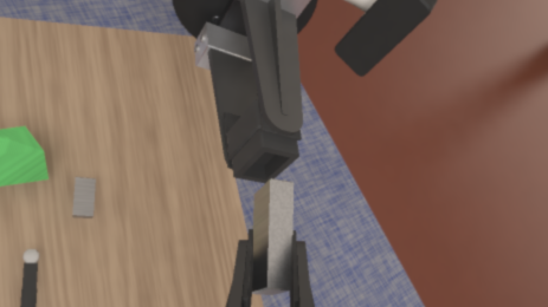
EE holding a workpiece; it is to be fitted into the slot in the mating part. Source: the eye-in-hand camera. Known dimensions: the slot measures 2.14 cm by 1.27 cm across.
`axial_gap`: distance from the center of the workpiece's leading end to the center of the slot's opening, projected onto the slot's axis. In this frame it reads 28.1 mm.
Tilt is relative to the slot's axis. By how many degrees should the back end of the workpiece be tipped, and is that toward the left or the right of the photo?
7.4°, toward the right.
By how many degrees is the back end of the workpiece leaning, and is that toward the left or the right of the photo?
7.4°, toward the left.
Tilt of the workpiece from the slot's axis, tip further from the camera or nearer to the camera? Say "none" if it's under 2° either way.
Nearer
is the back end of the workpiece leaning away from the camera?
yes
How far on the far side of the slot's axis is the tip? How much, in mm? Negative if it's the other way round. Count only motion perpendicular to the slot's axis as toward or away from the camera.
-34.4
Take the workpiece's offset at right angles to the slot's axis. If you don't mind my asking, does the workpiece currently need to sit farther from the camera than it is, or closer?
farther
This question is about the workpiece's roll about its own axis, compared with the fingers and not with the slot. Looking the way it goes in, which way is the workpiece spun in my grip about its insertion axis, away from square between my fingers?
Clockwise
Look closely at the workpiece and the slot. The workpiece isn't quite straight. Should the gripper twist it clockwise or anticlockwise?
clockwise
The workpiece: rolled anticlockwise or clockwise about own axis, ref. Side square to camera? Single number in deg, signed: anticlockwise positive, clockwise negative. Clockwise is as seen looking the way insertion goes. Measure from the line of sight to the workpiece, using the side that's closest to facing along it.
-20.0
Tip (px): [273, 187]
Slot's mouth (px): [265, 166]
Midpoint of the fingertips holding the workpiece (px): [271, 251]
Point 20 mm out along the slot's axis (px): [270, 207]
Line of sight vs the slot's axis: 60.3°
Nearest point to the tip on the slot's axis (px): [271, 224]
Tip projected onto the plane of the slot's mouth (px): [265, 120]
